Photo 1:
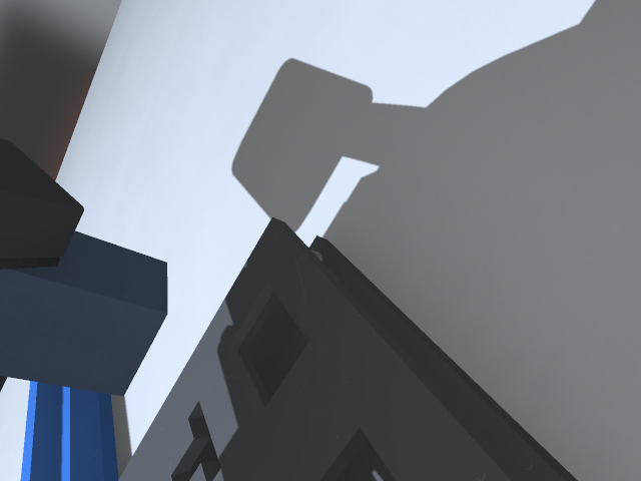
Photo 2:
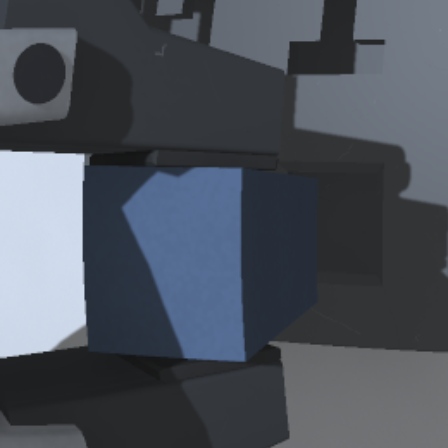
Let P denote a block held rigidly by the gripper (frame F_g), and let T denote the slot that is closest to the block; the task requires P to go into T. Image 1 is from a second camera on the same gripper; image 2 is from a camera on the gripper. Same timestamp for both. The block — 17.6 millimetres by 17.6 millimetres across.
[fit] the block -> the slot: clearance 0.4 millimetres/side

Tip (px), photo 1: (147, 324)
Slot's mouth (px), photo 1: (263, 345)
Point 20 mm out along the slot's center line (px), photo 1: (181, 333)
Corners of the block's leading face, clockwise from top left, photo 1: (167, 262), (168, 313), (123, 396), (131, 332)
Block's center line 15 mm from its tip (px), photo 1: (55, 300)
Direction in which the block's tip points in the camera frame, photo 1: [0.80, 0.36, 0.48]
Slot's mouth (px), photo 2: (326, 223)
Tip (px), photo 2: (260, 239)
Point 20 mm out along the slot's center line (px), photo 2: (280, 229)
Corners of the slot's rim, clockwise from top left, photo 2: (283, 171), (374, 172), (373, 276), (283, 271)
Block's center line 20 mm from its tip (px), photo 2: (215, 249)
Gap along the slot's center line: 27 mm
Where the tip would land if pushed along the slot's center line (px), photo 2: (326, 228)
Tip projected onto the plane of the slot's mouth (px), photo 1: (265, 342)

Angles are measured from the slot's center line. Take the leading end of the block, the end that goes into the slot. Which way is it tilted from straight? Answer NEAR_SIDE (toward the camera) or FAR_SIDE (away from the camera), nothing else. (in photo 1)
NEAR_SIDE

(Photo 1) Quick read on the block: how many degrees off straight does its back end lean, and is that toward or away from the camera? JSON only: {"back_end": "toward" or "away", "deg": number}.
{"back_end": "away", "deg": 10}

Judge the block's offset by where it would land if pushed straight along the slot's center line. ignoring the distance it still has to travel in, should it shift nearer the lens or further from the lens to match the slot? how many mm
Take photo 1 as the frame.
further from the lens, 1 mm

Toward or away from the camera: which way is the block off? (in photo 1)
Toward the camera

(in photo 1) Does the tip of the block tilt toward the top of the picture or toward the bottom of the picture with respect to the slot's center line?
Down

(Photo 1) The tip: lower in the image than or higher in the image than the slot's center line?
Higher
